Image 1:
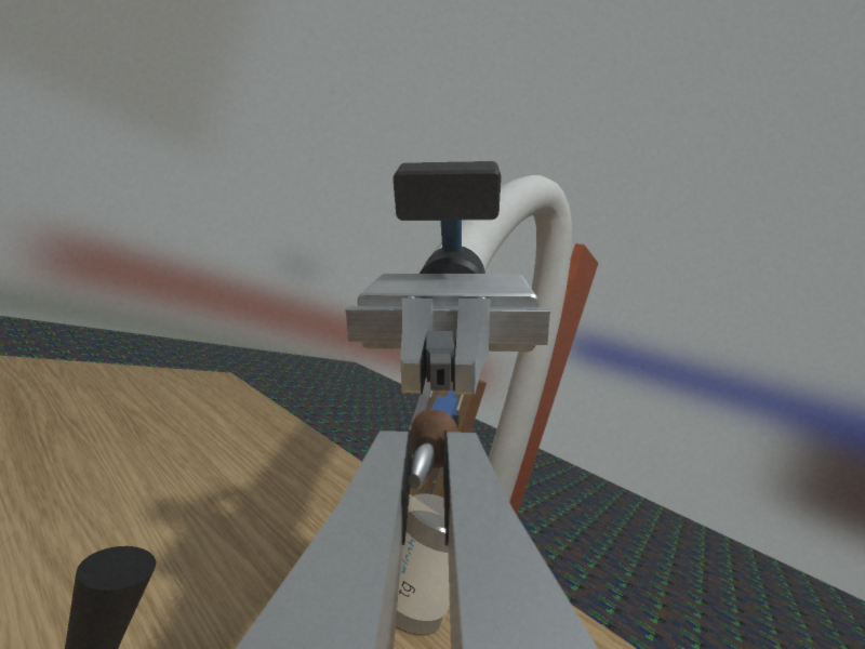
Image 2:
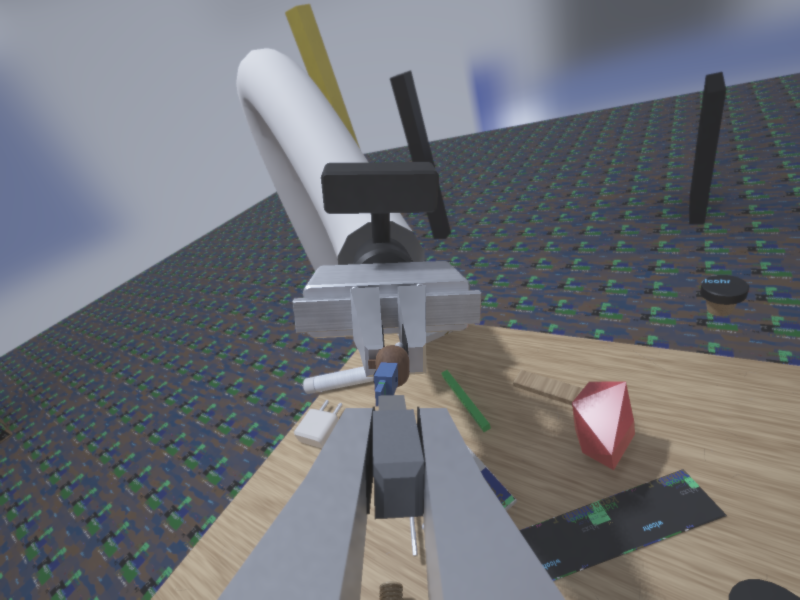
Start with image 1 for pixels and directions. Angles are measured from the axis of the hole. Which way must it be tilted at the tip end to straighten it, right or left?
left

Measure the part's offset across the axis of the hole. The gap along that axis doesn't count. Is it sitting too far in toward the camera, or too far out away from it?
Too far out away from it

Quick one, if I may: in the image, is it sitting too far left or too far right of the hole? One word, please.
right

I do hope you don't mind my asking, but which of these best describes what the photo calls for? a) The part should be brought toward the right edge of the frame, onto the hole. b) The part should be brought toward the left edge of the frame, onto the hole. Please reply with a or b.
b
